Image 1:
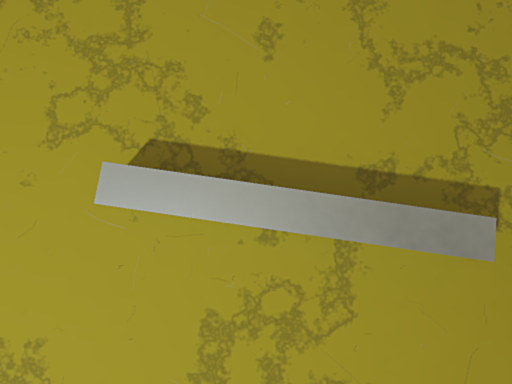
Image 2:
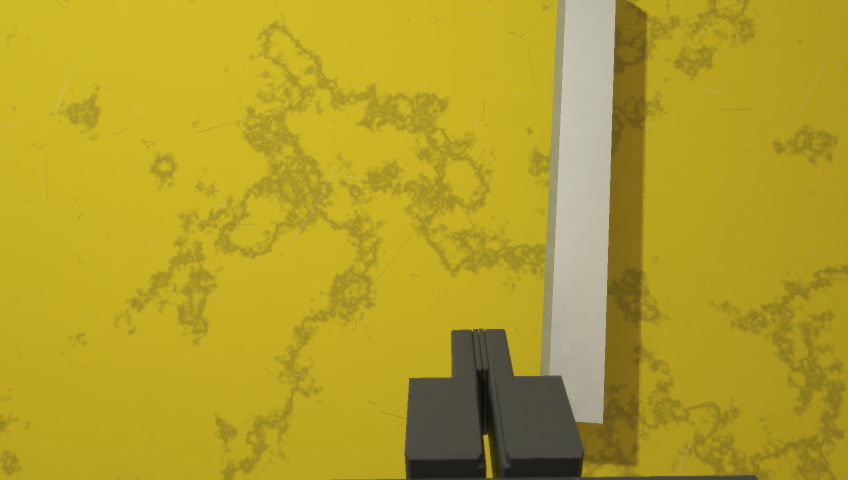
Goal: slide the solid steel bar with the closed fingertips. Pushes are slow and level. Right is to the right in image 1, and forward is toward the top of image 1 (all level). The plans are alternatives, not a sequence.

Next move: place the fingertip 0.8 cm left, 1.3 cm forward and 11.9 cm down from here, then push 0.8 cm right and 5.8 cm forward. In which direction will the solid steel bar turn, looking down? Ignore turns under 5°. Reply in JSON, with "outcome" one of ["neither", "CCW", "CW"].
{"outcome": "CCW"}

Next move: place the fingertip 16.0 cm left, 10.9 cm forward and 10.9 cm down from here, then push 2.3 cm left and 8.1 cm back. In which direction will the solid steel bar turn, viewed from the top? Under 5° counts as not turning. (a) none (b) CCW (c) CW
b

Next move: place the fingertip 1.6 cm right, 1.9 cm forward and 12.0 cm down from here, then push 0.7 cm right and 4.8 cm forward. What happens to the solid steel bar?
It slides, and turns counterclockwise by about 15° (seen from above).

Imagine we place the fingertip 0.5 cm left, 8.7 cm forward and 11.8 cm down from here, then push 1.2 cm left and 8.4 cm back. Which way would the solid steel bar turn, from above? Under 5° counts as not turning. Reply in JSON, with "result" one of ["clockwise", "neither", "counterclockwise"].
{"result": "clockwise"}

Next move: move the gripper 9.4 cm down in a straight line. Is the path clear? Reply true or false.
true
